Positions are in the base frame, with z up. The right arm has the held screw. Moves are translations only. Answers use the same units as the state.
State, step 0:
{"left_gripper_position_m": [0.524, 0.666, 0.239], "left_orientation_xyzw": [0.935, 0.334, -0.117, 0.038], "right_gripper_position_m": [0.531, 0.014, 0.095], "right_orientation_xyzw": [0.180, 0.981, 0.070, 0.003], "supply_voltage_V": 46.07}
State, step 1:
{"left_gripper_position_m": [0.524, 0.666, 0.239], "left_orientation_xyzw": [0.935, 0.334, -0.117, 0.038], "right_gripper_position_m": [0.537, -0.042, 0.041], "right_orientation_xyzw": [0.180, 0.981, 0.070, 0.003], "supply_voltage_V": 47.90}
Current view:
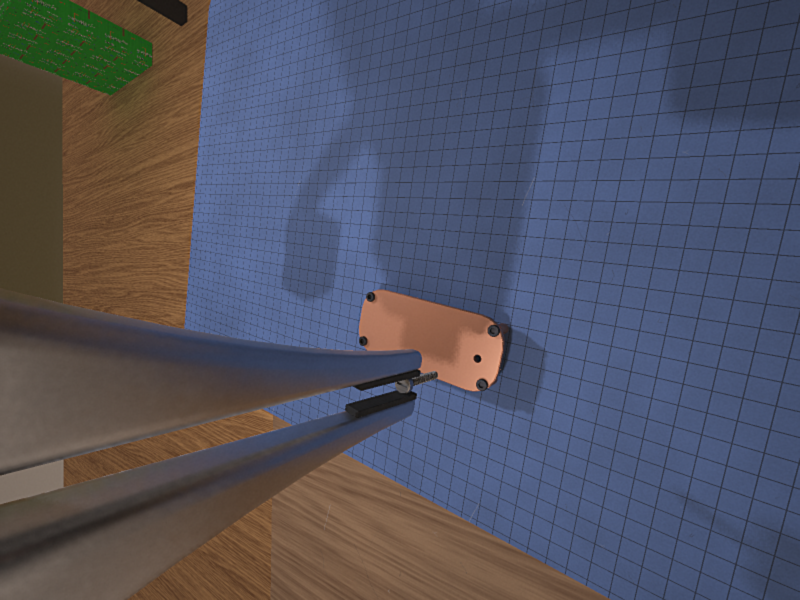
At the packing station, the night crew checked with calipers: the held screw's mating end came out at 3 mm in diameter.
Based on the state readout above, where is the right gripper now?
[0.537, -0.042, 0.041]
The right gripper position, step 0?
[0.531, 0.014, 0.095]
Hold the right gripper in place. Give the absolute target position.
[0.537, -0.042, 0.041]
